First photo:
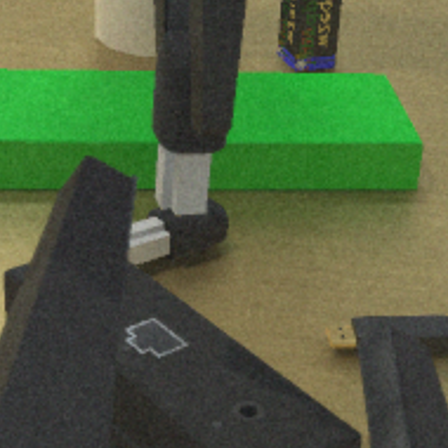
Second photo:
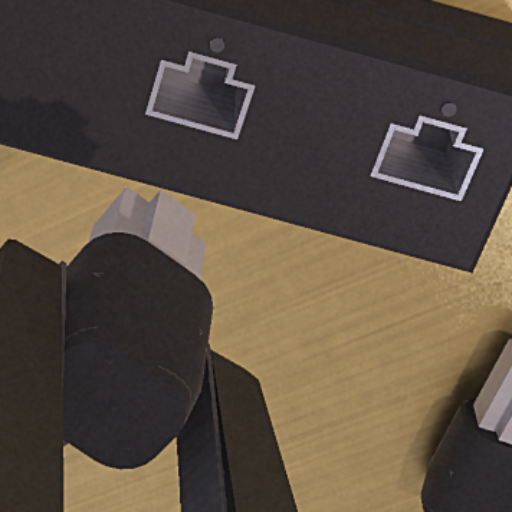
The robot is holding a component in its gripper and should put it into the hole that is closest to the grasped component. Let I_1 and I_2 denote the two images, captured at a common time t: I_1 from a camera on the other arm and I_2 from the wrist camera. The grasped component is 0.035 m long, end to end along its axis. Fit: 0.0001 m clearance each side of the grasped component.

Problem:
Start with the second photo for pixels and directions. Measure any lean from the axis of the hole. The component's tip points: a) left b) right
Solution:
b
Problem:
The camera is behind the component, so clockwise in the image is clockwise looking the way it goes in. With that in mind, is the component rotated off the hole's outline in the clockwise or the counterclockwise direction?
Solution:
It's rotated off in the clockwise direction.
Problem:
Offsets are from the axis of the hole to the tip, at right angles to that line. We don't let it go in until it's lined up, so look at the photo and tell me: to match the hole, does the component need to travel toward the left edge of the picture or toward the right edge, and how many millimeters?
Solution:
Toward the right edge, 4.1 mm
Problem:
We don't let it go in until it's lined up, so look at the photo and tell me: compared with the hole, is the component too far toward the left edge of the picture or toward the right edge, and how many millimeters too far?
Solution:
Toward the left edge, 4.1 mm
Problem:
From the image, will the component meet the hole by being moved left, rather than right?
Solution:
No
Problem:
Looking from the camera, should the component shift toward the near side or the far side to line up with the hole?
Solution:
Near side
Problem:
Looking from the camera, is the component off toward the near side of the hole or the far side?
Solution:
Far side
